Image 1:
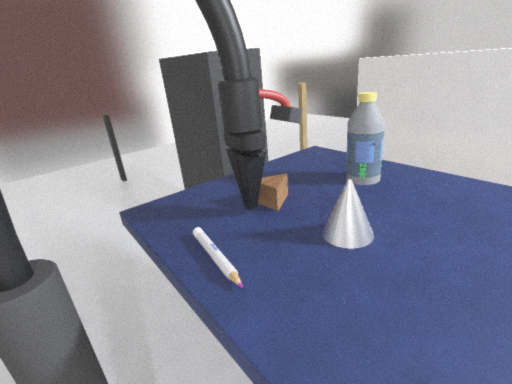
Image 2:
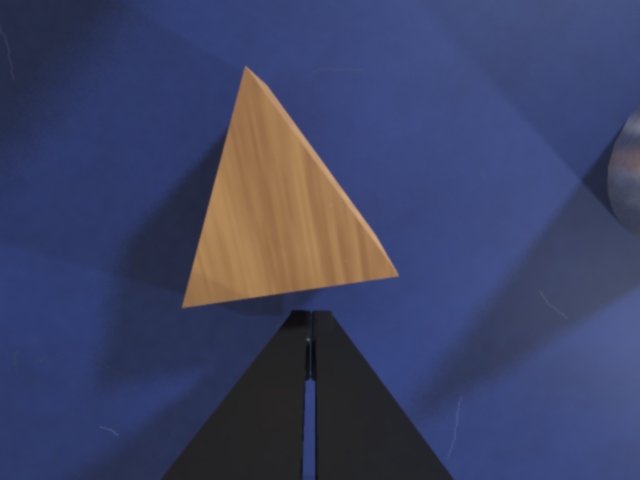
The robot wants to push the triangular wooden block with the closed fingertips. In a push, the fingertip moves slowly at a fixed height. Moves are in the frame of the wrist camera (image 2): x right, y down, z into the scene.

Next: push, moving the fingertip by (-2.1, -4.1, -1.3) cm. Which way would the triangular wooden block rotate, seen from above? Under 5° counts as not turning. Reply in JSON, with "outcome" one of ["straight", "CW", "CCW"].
{"outcome": "CW"}
